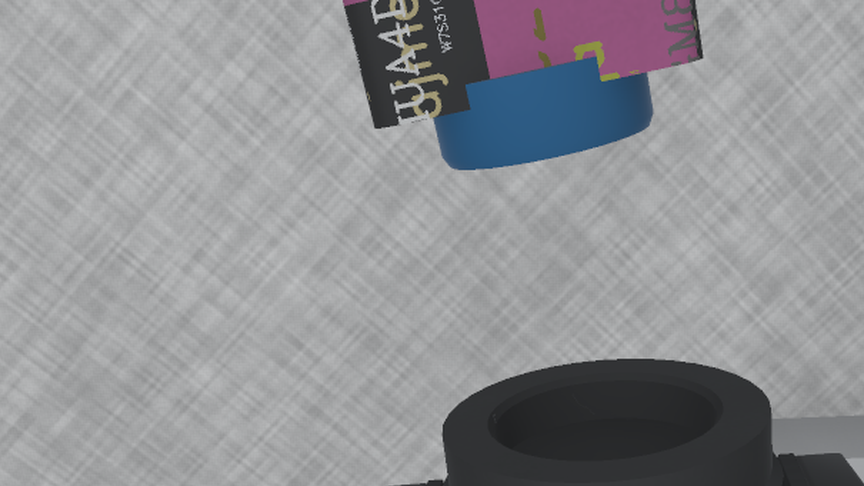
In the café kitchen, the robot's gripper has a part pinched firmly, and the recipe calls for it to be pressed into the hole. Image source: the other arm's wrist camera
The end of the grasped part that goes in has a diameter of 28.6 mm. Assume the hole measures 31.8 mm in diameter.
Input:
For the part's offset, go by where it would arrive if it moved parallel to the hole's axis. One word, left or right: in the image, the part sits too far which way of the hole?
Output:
left
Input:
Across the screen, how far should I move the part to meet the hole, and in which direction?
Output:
4.4 mm to the right
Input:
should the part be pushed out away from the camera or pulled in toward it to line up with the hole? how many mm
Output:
pulled in toward the camera, 1.8 mm
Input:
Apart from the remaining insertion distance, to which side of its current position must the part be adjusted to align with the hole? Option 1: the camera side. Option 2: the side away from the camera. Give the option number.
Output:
1
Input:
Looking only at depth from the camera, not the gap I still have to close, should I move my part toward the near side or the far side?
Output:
Toward the near side.
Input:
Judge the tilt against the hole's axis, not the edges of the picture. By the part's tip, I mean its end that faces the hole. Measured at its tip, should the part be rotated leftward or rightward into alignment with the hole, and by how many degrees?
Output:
Leftward, 6°
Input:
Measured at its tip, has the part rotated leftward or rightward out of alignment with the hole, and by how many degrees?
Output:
Rightward, 6°
